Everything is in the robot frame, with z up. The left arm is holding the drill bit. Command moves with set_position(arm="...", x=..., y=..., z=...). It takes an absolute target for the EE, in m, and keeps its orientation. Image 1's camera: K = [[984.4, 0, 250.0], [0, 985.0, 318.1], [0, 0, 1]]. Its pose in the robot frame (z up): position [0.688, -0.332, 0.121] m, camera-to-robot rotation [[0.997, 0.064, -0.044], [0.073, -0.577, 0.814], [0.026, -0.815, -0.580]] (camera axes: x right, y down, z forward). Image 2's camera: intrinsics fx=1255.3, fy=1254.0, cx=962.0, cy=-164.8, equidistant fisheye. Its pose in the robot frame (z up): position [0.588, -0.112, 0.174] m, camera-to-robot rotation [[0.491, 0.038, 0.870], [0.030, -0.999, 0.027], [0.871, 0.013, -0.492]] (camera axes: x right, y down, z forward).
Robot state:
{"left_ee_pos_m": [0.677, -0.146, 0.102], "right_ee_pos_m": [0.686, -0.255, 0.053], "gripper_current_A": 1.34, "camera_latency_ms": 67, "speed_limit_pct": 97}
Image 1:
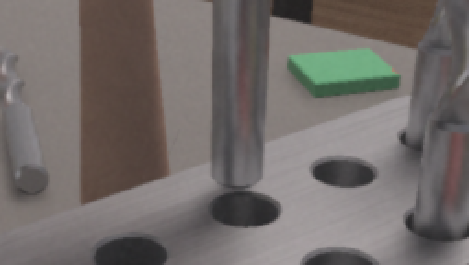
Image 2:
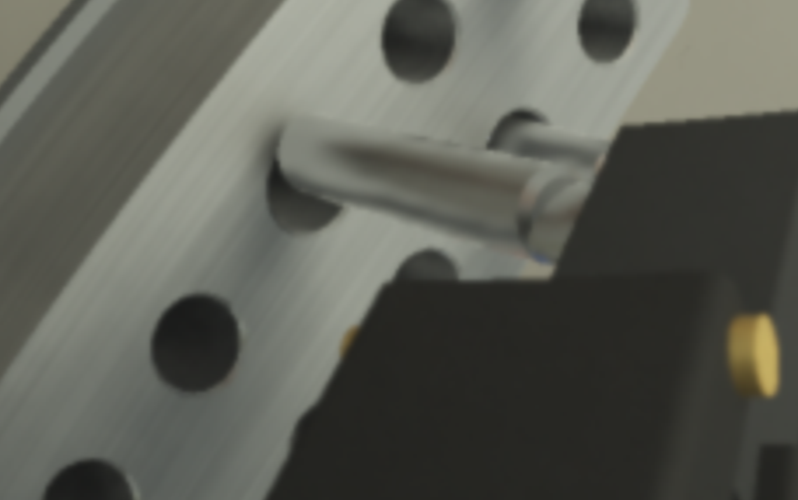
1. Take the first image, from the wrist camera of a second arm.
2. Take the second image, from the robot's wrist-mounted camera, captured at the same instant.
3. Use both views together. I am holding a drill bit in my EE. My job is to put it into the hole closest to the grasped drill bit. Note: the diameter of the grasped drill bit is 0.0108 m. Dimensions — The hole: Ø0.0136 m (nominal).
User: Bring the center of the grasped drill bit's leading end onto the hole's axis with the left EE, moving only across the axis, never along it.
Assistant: set_position(arm="left", x=0.679, y=-0.152, z=0.102)
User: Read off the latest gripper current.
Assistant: 1.34 A
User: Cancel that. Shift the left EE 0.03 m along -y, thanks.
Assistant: set_position(arm="left", x=0.677, y=-0.176, z=0.102)
